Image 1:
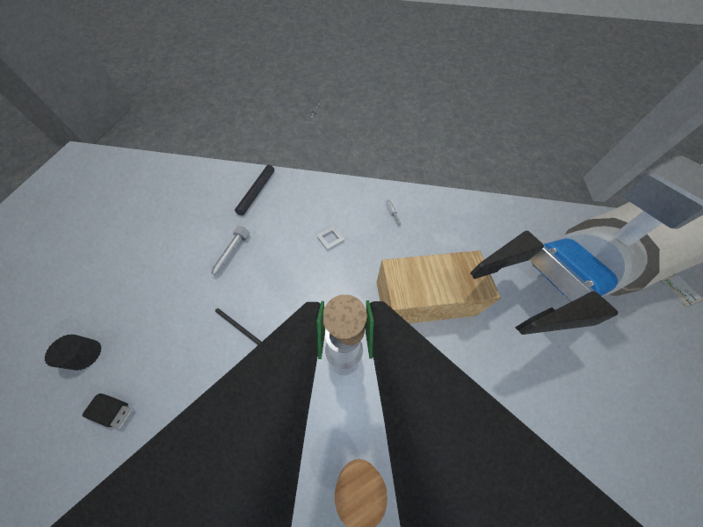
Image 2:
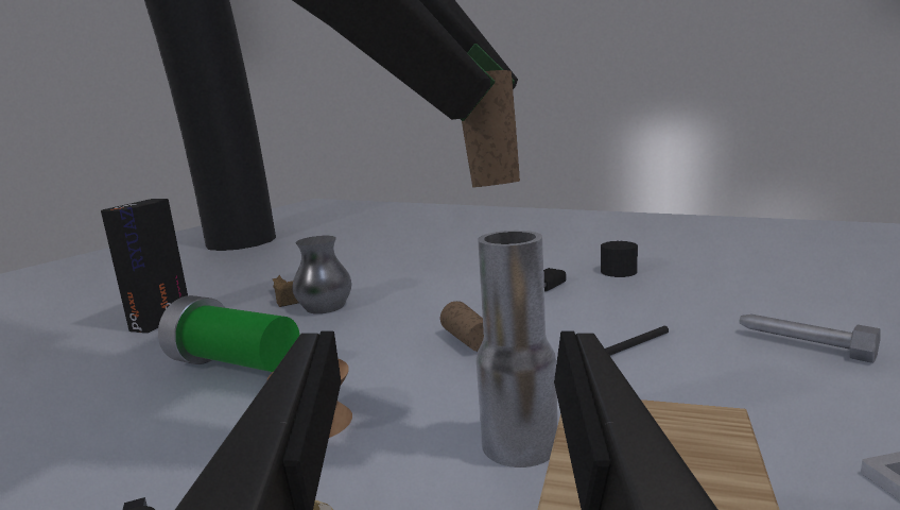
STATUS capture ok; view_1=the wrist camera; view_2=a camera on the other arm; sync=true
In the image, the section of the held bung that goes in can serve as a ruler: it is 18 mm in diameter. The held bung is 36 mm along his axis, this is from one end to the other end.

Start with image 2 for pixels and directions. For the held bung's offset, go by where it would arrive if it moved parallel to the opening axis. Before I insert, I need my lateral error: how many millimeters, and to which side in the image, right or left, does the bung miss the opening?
4 mm, left
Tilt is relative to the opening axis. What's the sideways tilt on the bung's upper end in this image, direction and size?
Left, 4°
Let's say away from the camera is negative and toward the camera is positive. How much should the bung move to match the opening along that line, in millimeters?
-3 mm
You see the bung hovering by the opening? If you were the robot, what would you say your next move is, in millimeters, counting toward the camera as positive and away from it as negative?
-3 mm
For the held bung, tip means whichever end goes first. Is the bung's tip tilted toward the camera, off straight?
Yes.
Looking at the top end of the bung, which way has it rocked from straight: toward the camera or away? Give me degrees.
Away from the camera, 6°
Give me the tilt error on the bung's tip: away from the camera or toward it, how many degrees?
Toward the camera, 6°
